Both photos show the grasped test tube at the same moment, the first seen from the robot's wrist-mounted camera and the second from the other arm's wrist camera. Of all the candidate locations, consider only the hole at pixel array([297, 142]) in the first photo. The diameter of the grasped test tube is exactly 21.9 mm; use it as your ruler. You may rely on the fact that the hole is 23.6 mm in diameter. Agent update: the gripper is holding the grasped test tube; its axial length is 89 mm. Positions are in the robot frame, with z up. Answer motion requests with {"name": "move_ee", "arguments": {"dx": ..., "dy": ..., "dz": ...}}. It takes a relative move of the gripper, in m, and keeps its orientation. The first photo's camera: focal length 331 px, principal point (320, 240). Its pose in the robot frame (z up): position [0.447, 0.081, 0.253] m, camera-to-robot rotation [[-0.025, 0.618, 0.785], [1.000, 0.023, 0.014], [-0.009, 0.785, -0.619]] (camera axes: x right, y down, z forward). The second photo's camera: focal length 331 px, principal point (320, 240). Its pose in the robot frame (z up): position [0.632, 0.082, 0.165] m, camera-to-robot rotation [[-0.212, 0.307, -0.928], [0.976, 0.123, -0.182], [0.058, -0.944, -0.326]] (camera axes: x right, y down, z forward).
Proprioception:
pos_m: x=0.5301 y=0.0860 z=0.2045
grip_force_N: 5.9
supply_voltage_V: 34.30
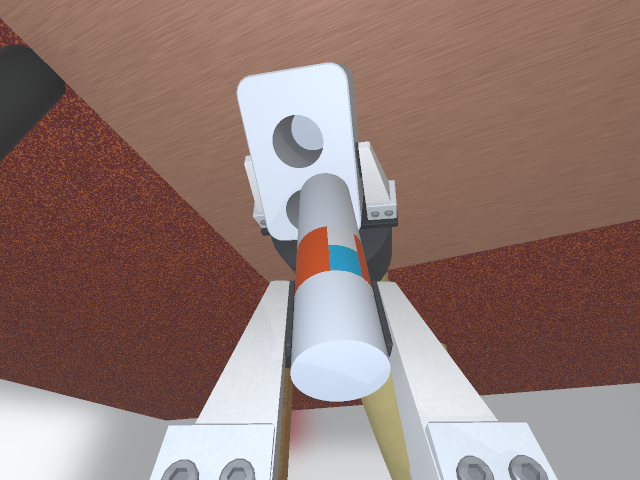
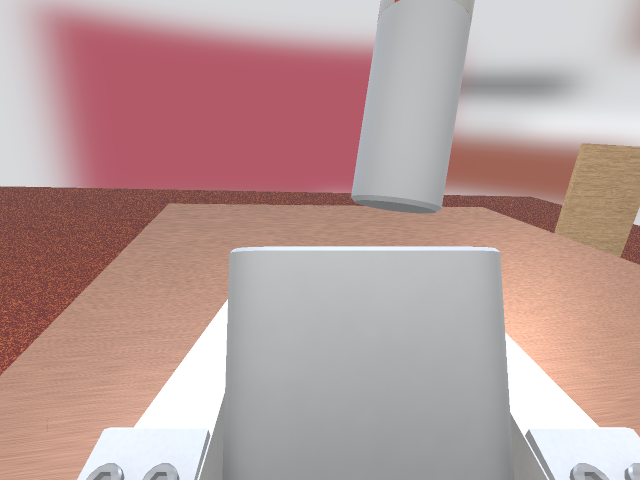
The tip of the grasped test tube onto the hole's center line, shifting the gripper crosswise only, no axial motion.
{"name": "move_ee", "arguments": {"dx": -0.0172, "dy": -0.0145, "dz": -0.0102}}
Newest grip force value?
5.9 N
